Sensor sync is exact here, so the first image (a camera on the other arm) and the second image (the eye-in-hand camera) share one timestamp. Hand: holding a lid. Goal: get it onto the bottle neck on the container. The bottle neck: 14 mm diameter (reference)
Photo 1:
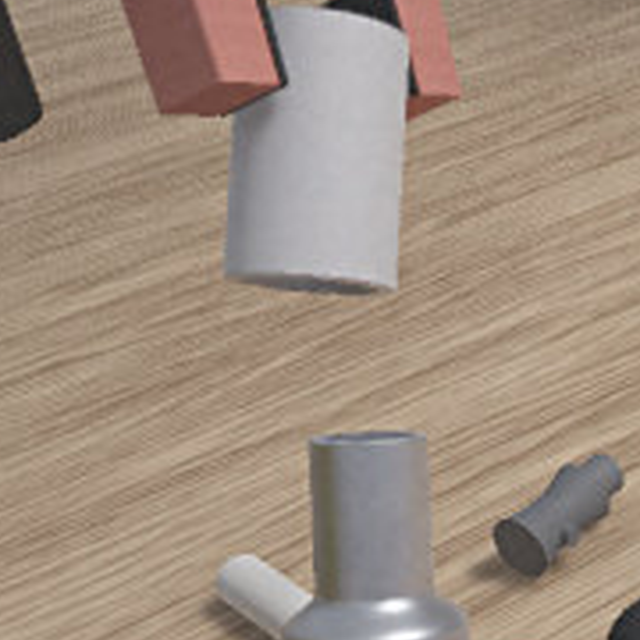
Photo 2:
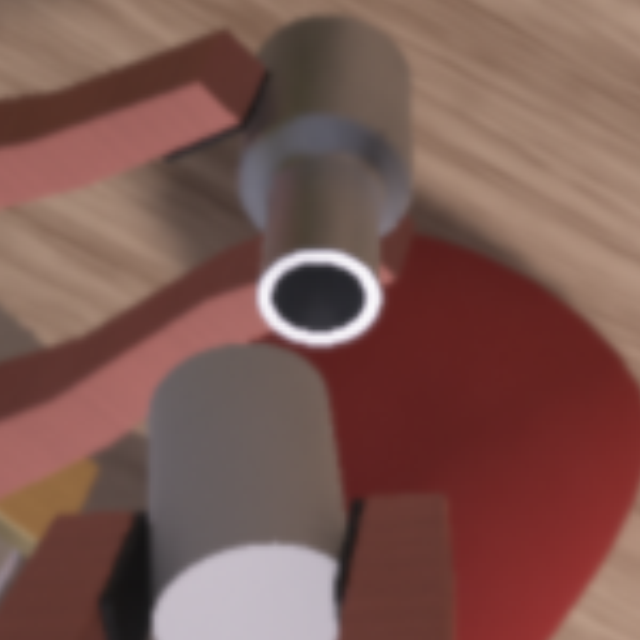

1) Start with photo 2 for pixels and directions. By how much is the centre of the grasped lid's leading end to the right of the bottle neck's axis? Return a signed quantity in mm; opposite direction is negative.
-7.8
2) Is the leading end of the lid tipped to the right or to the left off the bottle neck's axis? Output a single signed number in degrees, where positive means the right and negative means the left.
-7.5
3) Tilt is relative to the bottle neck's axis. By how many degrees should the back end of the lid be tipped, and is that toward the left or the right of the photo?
7.5°, toward the left.
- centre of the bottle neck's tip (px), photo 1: (368, 436)
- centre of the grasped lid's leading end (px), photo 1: (310, 286)
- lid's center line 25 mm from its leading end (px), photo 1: (322, 67)
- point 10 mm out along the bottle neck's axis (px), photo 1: (364, 352)
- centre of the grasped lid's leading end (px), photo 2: (238, 408)
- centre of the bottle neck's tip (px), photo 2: (319, 297)
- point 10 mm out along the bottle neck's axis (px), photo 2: (315, 354)
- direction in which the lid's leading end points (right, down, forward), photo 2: [-0.27, -0.57, 0.78]
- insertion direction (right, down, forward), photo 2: [-0.14, -0.58, 0.80]
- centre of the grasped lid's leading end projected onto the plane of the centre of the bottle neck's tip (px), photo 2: (250, 302)
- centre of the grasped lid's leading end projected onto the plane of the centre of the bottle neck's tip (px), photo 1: (317, 442)
